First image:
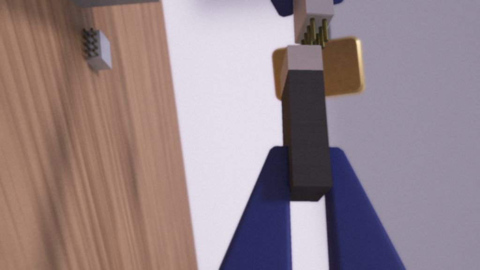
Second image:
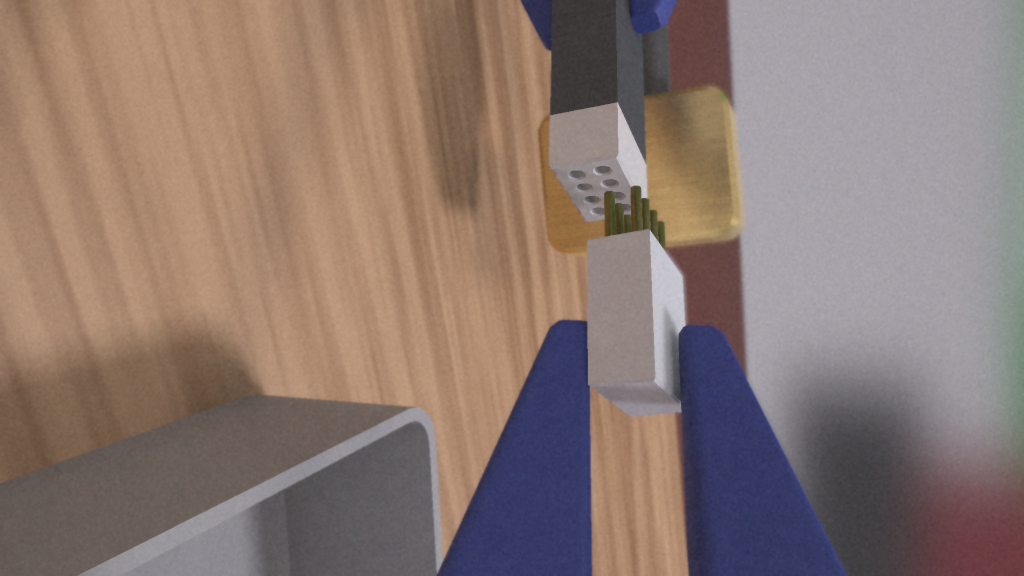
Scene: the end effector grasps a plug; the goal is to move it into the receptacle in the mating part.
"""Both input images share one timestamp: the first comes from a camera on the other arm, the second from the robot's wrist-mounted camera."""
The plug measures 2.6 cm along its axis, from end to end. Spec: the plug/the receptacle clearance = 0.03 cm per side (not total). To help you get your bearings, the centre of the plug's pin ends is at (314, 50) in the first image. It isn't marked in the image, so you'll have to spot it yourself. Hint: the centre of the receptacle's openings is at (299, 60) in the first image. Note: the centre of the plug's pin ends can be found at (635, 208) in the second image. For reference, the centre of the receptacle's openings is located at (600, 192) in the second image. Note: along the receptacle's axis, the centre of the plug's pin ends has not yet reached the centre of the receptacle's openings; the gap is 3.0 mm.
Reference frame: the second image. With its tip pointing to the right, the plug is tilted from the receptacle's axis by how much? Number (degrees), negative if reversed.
0
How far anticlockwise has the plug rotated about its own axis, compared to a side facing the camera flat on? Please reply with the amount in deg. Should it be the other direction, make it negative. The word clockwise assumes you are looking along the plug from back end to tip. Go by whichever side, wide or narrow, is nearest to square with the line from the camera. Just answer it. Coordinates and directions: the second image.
17
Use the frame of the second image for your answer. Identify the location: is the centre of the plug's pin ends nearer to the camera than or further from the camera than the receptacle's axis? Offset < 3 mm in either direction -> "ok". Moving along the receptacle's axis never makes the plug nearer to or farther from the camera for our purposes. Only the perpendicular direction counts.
ok
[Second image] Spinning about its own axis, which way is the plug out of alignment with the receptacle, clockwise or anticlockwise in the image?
It's out anticlockwise.
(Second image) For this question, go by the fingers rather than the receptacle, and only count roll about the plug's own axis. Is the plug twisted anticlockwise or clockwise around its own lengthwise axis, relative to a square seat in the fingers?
anticlockwise
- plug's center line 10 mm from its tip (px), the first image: (312, 22)
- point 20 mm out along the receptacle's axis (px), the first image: (296, 4)
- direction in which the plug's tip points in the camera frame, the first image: [-0.01, 0.93, -0.36]
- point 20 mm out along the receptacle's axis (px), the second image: (601, 331)
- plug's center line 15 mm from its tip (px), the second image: (638, 315)
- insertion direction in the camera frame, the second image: [0.03, -0.92, 0.39]
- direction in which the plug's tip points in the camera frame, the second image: [0.03, -0.92, 0.38]
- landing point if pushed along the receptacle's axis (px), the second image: (634, 189)
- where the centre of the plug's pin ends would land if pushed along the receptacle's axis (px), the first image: (315, 59)
